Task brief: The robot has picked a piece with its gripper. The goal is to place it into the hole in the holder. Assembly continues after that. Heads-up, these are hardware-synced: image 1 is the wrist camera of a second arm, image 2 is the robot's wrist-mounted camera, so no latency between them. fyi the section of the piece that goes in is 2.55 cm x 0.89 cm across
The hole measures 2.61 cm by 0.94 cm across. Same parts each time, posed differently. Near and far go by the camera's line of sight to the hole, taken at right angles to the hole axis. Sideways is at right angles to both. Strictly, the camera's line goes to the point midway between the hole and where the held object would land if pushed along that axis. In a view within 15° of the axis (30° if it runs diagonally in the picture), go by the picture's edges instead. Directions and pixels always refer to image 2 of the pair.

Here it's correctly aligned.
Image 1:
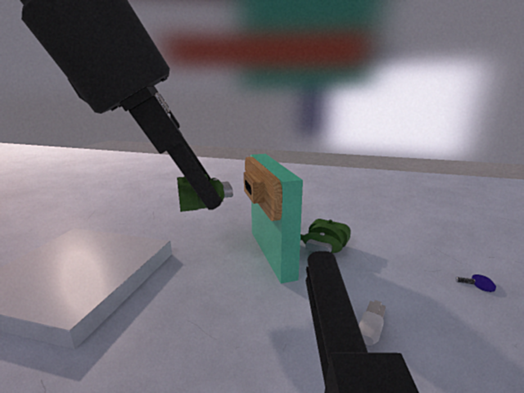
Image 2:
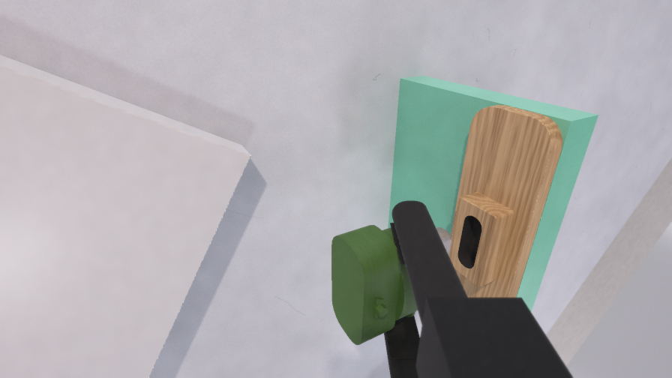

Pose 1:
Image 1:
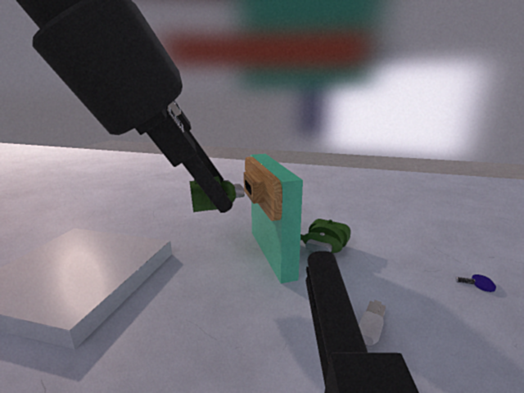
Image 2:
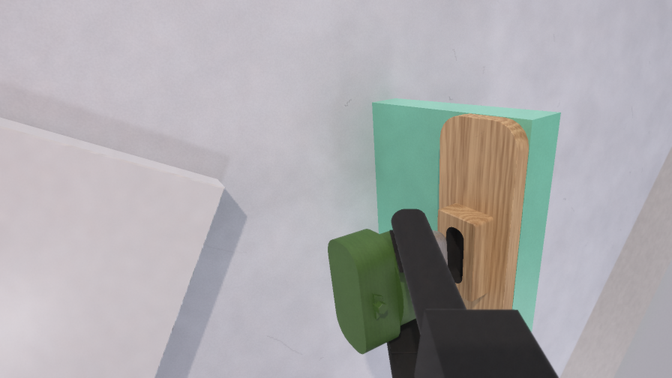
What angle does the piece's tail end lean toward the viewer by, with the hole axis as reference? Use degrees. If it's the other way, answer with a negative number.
-0.3

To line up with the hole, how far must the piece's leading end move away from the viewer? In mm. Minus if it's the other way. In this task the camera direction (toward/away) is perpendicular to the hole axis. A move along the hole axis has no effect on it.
-2

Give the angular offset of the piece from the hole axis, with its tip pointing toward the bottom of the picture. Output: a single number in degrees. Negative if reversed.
2.2

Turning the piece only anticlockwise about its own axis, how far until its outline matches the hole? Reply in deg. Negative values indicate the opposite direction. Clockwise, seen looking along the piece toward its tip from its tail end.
-6.5

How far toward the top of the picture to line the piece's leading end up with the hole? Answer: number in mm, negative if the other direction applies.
-1
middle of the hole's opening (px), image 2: (454, 255)
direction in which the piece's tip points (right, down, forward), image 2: [0.88, -0.22, 0.43]

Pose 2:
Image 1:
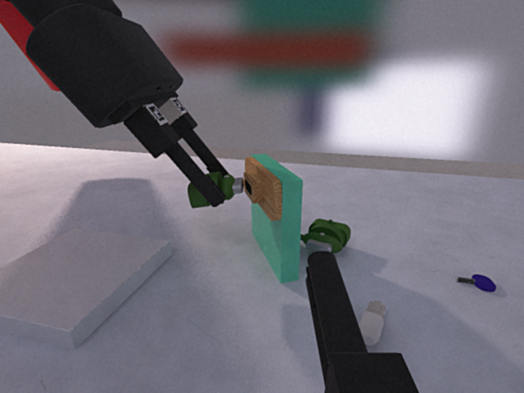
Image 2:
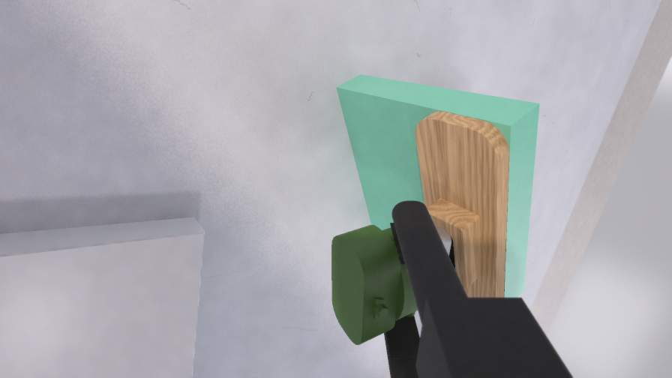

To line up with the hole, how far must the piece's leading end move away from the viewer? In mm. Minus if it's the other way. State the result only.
4

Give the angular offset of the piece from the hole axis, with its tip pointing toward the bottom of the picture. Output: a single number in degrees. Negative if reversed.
15.3

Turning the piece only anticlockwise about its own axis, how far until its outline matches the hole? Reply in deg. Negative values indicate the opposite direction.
0.6

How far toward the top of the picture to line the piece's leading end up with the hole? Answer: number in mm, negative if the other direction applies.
0
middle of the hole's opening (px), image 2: (445, 251)
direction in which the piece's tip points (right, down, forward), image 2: [0.88, -0.22, 0.43]
